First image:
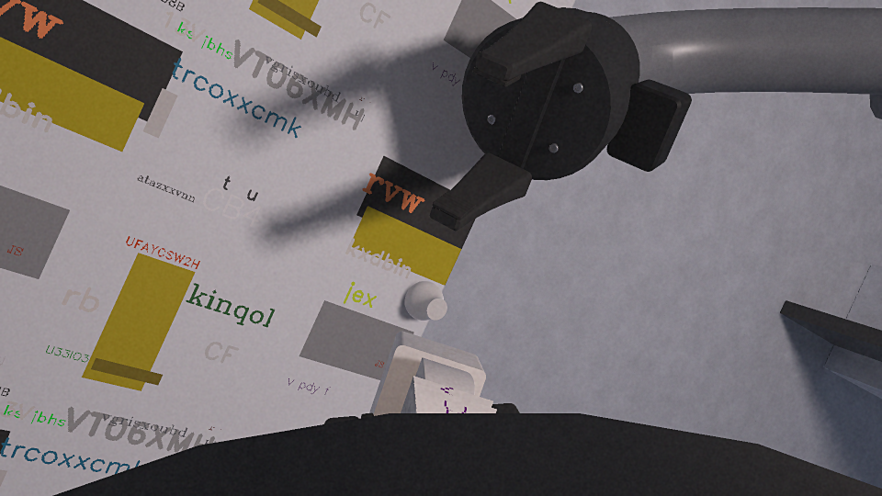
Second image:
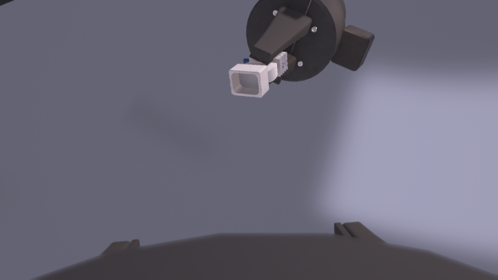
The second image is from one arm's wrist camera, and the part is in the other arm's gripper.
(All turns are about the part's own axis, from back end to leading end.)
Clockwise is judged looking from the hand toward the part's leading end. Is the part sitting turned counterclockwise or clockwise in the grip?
clockwise

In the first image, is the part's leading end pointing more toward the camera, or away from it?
away

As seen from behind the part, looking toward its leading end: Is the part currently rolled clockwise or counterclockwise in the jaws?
clockwise

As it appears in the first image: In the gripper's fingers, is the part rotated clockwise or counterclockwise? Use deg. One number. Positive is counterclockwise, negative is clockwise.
-23

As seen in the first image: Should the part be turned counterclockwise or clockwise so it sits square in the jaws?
counterclockwise
